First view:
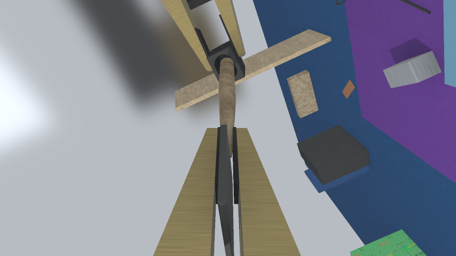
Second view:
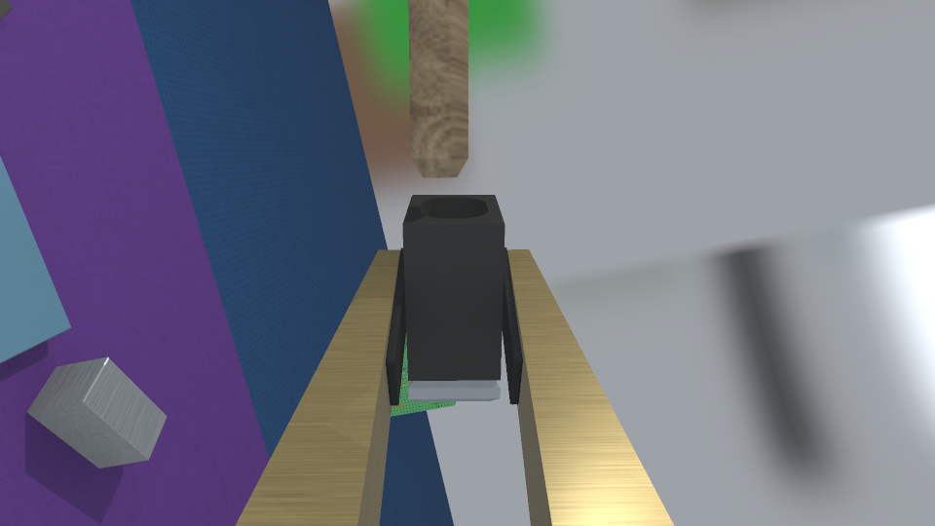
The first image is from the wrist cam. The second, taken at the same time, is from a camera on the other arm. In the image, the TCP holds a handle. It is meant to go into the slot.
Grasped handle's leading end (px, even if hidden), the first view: (227, 66)
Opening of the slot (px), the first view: (225, 67)
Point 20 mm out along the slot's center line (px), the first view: (223, 74)
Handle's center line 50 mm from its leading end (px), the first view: (227, 97)
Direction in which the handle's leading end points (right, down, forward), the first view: [0.00, -0.56, 0.83]
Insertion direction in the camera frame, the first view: [0.07, -0.44, 0.90]
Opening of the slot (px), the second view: (453, 206)
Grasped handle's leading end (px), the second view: (440, 177)
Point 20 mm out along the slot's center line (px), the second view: (453, 113)
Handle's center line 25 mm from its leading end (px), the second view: (439, 53)
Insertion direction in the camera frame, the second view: [0.00, 0.94, 0.33]
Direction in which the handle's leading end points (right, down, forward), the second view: [0.00, 0.98, 0.18]
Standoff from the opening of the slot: 6.9 mm
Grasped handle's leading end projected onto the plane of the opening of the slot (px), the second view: (440, 209)
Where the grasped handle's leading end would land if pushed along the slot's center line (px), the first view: (227, 63)

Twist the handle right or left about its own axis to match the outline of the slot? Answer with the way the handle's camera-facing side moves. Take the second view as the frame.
Right

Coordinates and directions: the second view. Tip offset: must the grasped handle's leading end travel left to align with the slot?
No

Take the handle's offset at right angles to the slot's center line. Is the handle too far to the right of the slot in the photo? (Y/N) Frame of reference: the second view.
N

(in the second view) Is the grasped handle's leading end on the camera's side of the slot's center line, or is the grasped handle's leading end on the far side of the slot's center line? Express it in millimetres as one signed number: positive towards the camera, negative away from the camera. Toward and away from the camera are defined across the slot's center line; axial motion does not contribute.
1.9

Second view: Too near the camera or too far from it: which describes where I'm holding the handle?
Too near the camera.

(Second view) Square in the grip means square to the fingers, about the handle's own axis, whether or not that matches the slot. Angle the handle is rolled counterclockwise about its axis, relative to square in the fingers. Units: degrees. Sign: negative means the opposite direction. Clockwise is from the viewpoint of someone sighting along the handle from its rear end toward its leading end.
5

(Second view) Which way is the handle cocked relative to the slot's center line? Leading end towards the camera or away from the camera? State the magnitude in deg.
Towards, 9°

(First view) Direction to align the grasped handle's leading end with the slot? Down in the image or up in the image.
Down
